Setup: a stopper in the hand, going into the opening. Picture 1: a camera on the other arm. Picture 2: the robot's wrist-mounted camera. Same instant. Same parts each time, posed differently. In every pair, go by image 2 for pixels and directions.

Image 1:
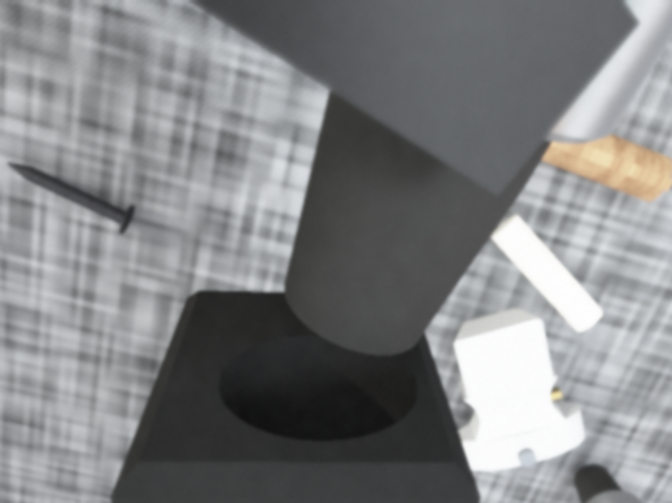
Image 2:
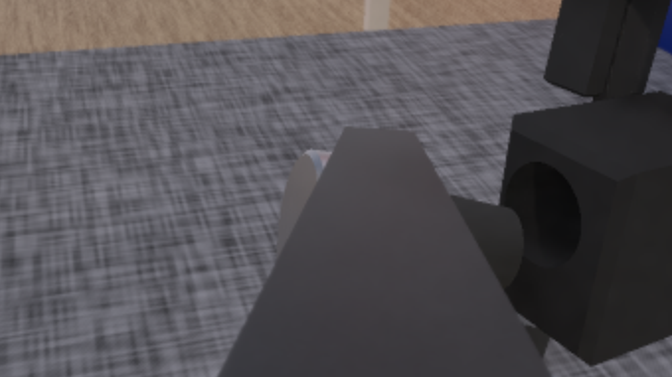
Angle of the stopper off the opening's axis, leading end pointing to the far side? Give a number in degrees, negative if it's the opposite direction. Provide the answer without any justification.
-8
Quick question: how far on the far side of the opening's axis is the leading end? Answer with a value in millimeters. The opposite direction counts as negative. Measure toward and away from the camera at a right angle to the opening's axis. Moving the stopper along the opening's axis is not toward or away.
+8.2
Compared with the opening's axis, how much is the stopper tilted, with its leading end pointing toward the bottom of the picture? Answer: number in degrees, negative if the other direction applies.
+18
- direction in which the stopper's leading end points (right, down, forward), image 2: [0.93, 0.10, 0.34]

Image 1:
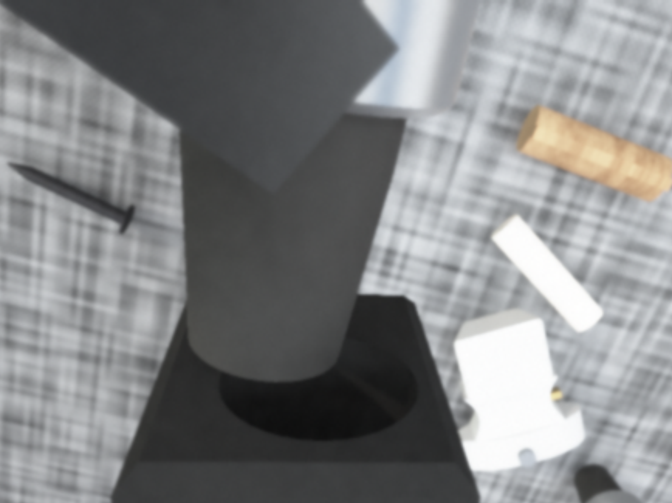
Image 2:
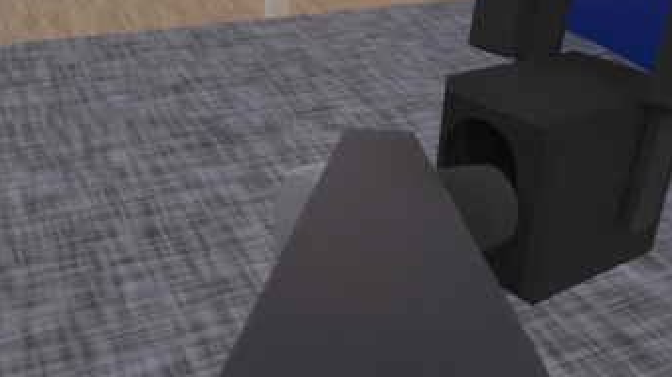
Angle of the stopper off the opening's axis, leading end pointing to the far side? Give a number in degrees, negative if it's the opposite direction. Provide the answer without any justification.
-6
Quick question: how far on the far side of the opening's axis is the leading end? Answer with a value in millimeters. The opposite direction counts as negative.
-2.0
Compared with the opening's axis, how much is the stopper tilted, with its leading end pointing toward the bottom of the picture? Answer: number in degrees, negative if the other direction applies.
+4
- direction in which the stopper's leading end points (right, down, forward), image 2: [0.85, -0.19, 0.49]

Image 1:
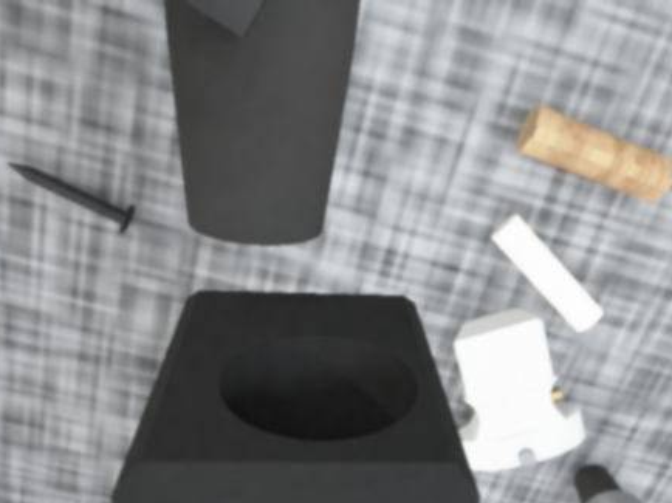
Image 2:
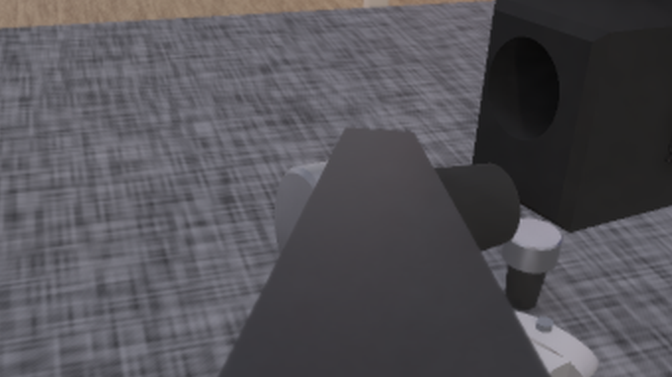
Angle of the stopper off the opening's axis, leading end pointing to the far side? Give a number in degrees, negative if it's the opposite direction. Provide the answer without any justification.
-3
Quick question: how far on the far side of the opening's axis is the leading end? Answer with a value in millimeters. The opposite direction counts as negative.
+2.6
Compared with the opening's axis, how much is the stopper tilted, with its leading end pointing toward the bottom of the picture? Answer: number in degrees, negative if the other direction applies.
0
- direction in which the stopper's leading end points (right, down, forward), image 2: [0.88, -0.19, 0.44]

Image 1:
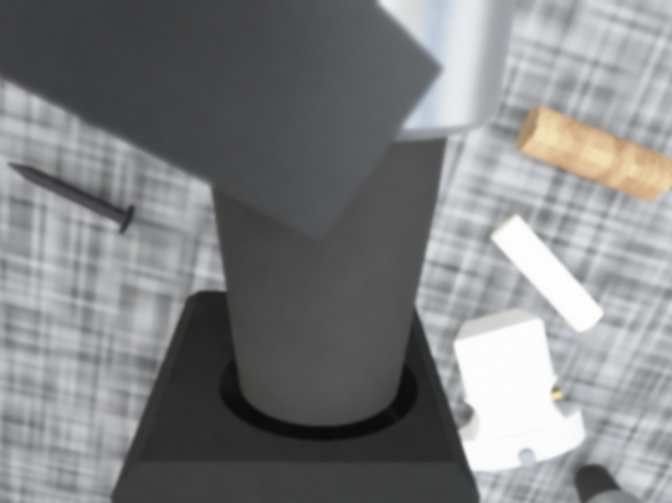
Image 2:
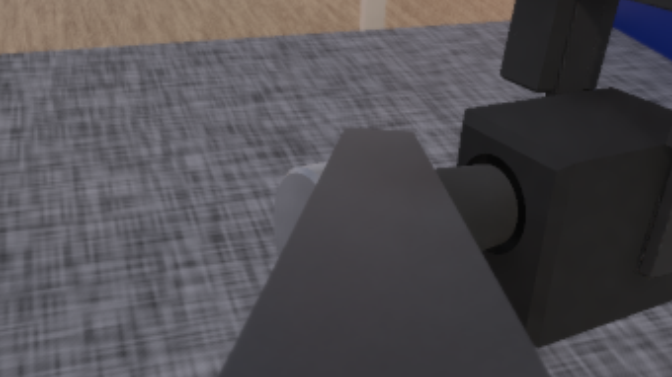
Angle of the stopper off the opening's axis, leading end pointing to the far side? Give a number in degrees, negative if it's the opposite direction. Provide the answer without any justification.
0
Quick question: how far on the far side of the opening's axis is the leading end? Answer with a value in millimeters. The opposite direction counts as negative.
0.0
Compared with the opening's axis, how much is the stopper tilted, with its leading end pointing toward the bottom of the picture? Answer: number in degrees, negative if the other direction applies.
0
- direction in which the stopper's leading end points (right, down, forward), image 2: [0.85, -0.19, 0.49]

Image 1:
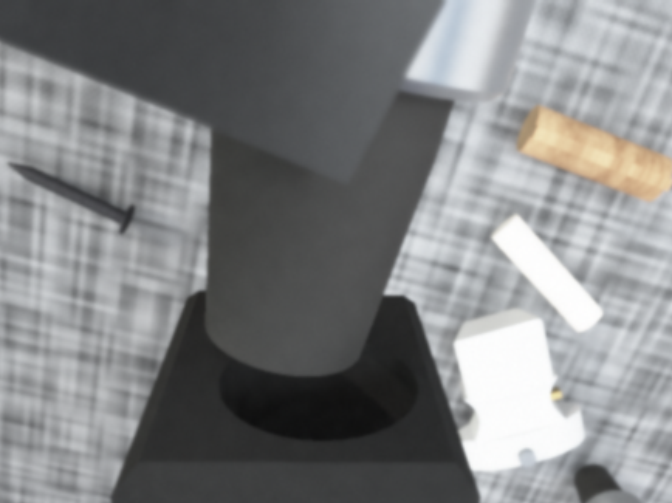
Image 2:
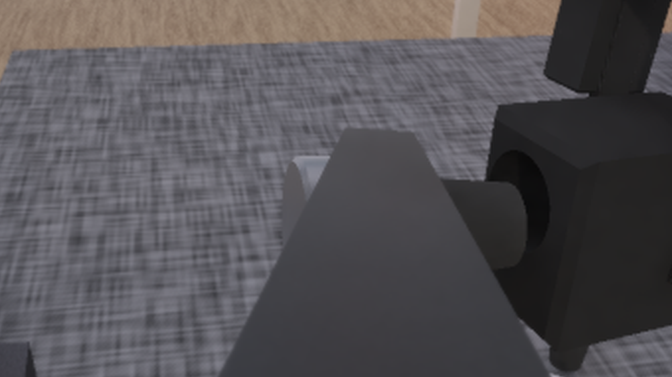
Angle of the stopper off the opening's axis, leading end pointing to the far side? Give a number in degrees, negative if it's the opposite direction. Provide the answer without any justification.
-9
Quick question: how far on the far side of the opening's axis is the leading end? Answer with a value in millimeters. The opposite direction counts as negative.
-1.9
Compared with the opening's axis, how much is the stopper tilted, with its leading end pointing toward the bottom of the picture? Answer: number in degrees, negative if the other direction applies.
+6
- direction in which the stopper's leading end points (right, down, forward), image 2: [0.96, -0.04, 0.26]
